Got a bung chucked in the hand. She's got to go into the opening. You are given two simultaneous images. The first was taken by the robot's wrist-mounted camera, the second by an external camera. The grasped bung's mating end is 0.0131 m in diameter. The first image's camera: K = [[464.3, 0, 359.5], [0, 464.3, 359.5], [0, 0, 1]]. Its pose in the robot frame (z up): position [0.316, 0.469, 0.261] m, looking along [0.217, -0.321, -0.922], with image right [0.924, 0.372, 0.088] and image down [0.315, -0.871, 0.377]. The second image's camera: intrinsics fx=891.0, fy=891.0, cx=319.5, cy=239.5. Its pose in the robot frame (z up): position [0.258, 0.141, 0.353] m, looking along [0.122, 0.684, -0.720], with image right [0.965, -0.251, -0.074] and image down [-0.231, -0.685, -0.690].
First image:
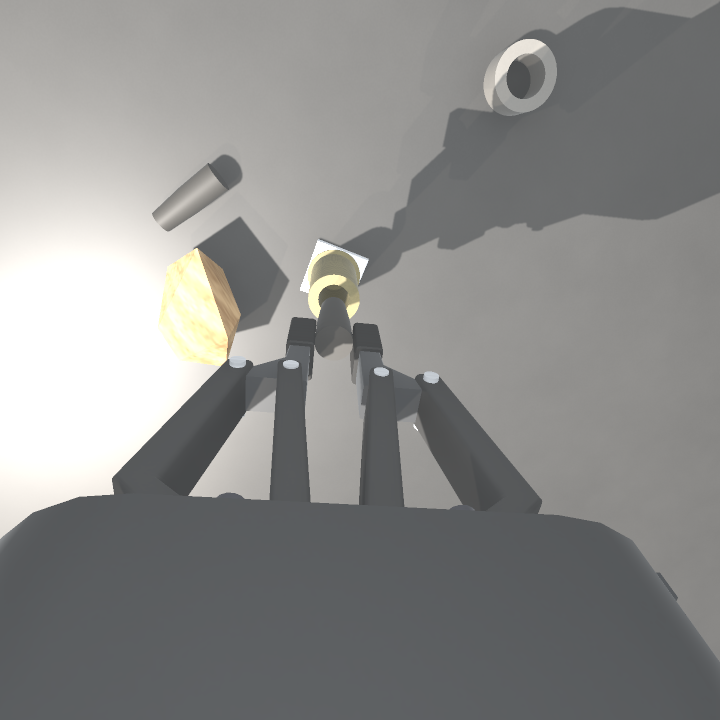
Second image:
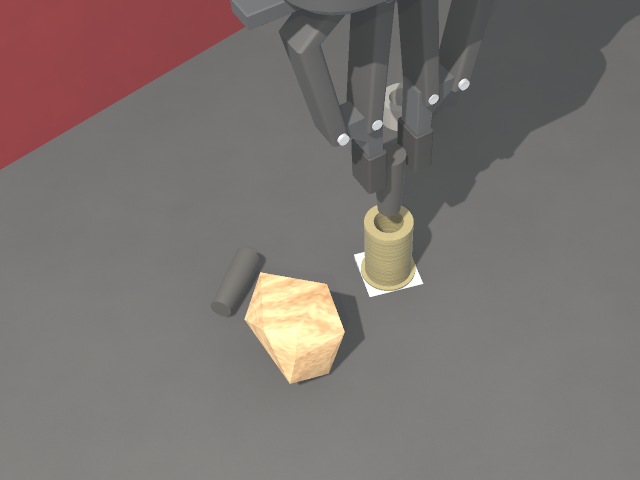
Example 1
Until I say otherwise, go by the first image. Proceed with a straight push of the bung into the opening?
Yes. It's lined up and straight, so slide it straight in.
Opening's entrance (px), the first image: [334, 299]
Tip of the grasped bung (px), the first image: [333, 308]
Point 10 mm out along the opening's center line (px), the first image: [334, 307]
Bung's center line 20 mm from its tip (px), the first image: [333, 327]
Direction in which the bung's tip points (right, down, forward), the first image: [-0.06, -0.46, 0.89]
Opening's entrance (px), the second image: [388, 221]
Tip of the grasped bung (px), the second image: [389, 207]
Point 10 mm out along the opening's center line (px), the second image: [388, 207]
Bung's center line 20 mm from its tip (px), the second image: [389, 177]
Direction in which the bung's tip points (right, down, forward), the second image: [0.05, 0.63, 0.78]
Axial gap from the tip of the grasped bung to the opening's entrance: 10.3 mm
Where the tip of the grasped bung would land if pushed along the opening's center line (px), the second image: [388, 222]
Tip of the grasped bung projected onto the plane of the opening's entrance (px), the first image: [333, 300]
